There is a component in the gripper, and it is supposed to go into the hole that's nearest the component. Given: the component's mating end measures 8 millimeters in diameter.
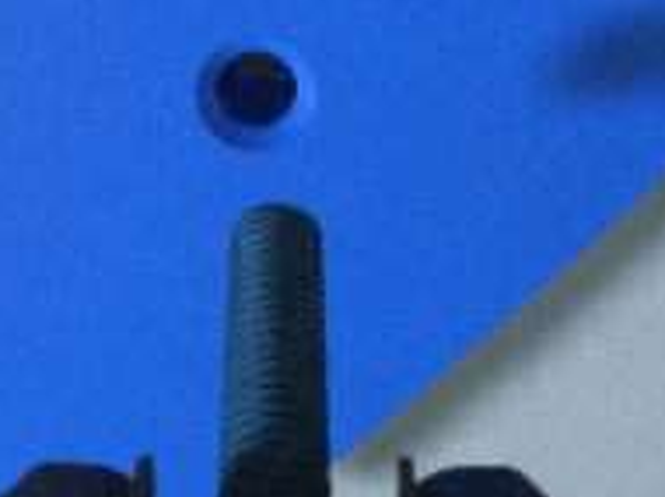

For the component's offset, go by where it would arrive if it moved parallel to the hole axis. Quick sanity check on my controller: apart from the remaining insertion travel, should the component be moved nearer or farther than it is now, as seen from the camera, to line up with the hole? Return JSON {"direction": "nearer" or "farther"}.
{"direction": "nearer"}
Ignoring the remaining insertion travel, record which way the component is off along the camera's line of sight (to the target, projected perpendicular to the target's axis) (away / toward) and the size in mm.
Away, 6 mm
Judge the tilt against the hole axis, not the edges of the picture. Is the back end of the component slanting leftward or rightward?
It slants rightward.
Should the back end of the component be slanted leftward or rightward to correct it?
It should be slanted leftward.
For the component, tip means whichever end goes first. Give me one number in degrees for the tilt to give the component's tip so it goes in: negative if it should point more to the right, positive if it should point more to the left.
-2°
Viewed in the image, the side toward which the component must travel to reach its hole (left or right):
Left
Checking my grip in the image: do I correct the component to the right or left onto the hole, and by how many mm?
Left, 3 mm
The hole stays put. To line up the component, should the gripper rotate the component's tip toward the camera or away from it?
Rotate the tip 16° away from the camera.
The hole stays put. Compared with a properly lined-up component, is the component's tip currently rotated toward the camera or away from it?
The tip is rotated 16° toward the camera.
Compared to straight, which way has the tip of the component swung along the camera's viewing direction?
Toward the camera
